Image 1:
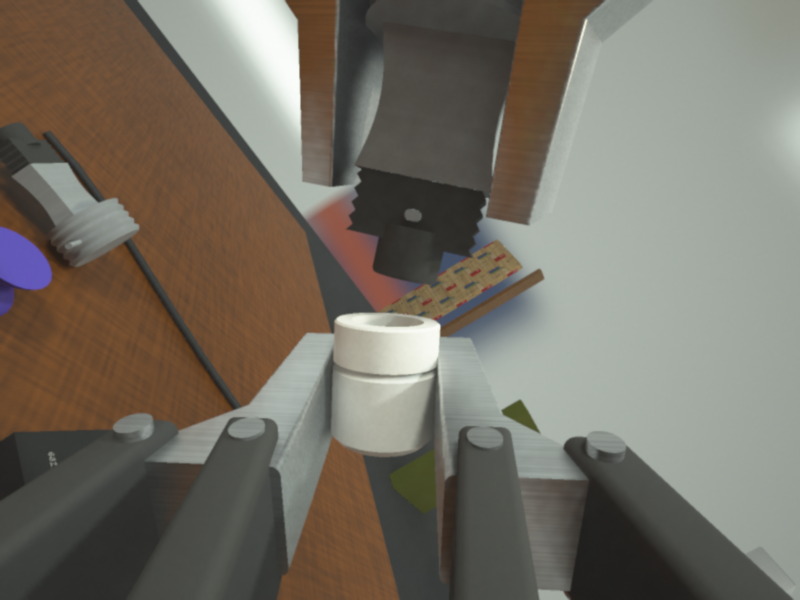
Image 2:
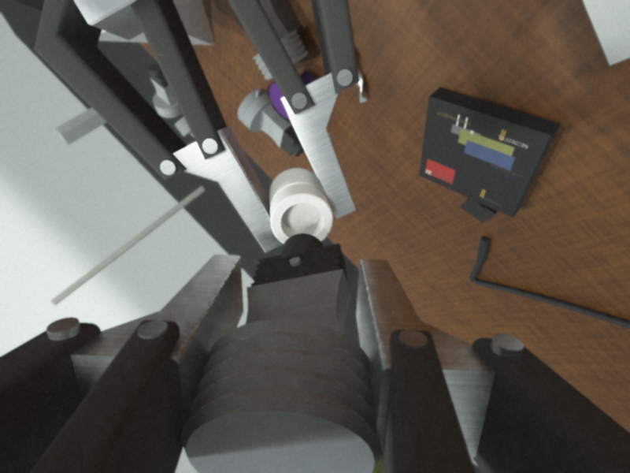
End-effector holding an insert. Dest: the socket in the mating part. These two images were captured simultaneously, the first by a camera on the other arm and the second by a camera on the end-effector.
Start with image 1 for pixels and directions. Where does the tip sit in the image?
(403, 277)
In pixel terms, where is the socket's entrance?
(387, 320)
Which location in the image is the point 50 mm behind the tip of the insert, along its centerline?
(461, 19)
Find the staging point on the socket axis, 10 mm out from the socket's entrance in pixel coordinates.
(390, 269)
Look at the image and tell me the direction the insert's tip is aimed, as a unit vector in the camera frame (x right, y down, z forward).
[-0.22, 0.96, 0.15]
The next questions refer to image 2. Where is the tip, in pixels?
(303, 250)
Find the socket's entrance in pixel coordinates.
(302, 222)
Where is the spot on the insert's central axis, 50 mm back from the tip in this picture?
(287, 397)
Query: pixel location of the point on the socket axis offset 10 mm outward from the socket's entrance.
(305, 238)
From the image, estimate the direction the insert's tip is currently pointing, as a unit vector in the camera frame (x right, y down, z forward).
[0.04, -0.56, 0.83]
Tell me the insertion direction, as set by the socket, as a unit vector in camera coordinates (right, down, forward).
[-0.13, -0.52, 0.84]
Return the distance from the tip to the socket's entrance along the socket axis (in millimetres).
8.4 mm
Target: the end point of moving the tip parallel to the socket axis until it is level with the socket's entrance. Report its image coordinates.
(301, 236)
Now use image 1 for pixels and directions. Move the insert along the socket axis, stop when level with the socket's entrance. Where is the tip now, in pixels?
(401, 317)
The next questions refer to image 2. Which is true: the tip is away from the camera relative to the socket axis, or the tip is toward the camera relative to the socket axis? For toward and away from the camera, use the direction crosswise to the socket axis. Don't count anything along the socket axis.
Away
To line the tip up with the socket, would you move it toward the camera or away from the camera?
Toward
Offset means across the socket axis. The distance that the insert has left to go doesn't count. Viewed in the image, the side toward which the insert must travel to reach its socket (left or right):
Right
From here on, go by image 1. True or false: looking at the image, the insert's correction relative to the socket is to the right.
False
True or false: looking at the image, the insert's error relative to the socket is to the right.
True
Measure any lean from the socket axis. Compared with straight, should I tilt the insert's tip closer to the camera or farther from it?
Closer to the camera.
